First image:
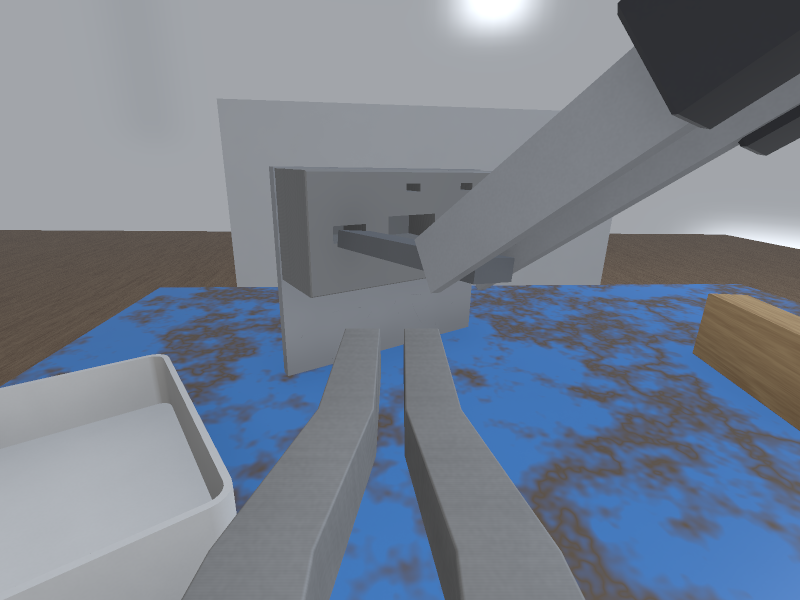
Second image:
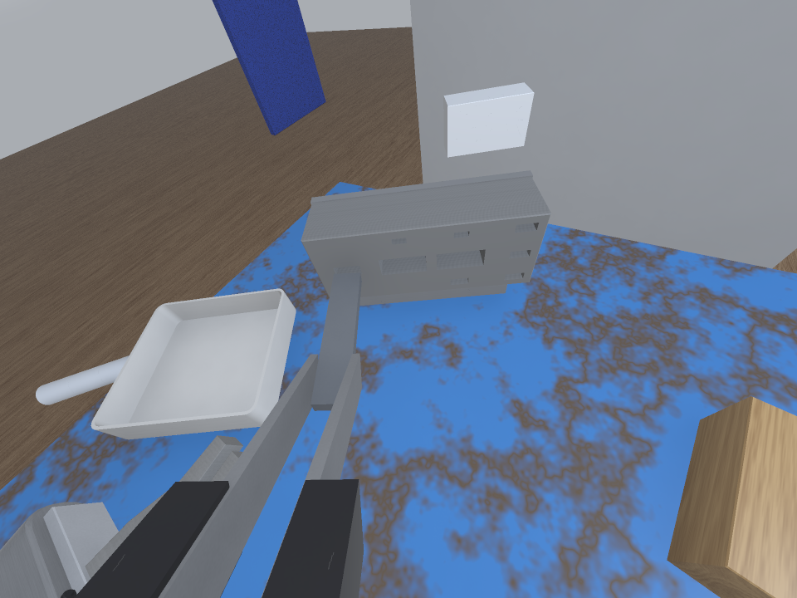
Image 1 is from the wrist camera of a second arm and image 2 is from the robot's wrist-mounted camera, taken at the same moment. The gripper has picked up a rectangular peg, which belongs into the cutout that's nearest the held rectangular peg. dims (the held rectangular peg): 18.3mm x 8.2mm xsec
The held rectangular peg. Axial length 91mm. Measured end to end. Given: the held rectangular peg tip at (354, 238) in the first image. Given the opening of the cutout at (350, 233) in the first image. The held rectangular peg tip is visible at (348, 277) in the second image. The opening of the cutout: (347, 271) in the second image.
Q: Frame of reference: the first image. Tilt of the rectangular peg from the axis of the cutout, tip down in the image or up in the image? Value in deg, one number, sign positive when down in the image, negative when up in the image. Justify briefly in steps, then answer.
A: Tip at (354, 238)
50 mm back along its center line: (416, 253)
If it were straight, that would be at (415, 258)
The difference has a component of 5.3 px up in the image
At about 2.52 px/mm, that's 5.3 / 2.52 = 2.1 mm
Its tail end leans asin(2.1 / 50) = 2° that way, so its tip points down in the image
Answer: 2
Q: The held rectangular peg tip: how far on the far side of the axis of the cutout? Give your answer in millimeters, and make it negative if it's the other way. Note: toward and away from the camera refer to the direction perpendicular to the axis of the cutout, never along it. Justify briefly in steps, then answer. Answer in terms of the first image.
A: The first image: tip at (354, 238), cutout at (350, 233)
The second image: tip at (348, 277), cutout at (347, 271)
Let g be the gap along the axis, d the offset away from the first image's camera, and s the offset downward in the first image
s ≈ 1.8 mm
In the first image it looks 2.7 mm out along the axis: 0.49 g + 0.87 d - 0.01 s = 2.7
In the second image it looks 4.4 mm out along the axis: 0.73 g - 0.01 d + 0.68 s = 4.4
Solving: g = 4.4 mm, d = 0.7 mm
Answer: 0.7
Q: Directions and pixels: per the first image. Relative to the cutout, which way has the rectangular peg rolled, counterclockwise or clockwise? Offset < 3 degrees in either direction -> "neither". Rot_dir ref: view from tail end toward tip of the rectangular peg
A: clockwise
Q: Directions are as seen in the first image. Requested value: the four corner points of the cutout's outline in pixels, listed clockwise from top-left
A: (332, 226), (366, 223), (366, 240), (333, 244)
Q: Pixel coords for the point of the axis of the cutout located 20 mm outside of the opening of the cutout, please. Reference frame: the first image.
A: (370, 240)
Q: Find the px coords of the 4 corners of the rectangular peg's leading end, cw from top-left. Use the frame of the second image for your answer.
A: (333, 273), (360, 272), (361, 281), (335, 282)
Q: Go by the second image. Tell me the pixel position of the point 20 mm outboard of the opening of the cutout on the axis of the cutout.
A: (344, 293)
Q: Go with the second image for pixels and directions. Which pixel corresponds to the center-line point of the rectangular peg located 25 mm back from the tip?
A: (344, 305)
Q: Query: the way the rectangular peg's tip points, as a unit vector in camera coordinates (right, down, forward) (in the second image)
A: [-0.02, -0.76, 0.65]
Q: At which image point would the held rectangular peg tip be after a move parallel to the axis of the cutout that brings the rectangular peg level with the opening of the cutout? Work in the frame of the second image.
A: (348, 273)
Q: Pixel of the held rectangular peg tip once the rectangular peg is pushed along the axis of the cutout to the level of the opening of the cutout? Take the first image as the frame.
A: (350, 237)
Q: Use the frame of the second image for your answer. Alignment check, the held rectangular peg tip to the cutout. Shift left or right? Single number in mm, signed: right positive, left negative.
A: -0.7
